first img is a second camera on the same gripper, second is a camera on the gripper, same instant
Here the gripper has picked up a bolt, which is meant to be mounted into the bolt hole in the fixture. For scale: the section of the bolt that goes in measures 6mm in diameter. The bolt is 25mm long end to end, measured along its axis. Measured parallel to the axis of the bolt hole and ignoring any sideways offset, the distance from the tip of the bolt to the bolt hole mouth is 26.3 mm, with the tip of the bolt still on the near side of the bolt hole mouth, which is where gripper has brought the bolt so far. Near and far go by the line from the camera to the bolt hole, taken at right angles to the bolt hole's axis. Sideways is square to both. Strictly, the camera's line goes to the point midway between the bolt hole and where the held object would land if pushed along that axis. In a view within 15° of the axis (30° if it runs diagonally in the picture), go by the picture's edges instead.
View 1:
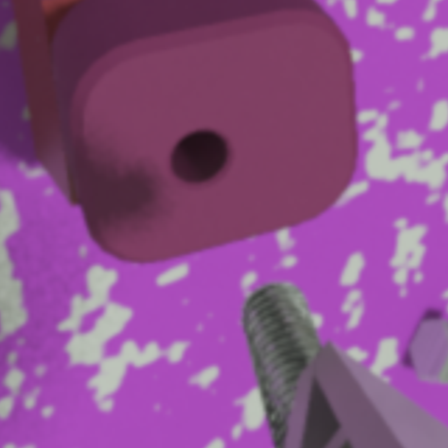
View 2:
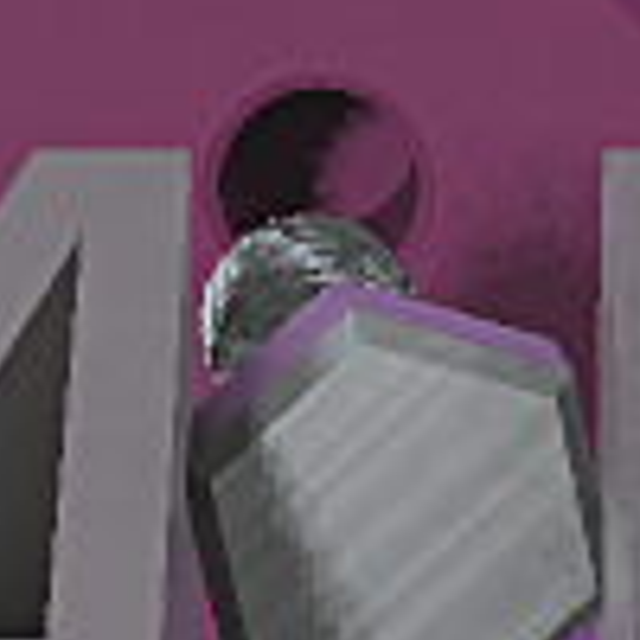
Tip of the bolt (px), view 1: [272, 307]
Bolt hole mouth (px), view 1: [200, 159]
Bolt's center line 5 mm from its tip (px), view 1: [284, 347]
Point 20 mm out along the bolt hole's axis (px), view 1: [252, 265]
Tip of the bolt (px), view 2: [307, 317]
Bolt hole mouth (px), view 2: [318, 189]
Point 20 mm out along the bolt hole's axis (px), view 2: [309, 284]
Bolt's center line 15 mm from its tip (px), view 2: [361, 439]
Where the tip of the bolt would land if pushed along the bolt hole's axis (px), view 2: [319, 188]
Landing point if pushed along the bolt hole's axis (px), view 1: [200, 159]
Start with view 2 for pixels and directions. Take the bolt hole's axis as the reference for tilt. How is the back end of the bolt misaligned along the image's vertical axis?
Tilted down
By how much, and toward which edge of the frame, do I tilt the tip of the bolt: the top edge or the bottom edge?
3° toward the bottom edge
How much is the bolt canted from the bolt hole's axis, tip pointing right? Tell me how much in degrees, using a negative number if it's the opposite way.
-6
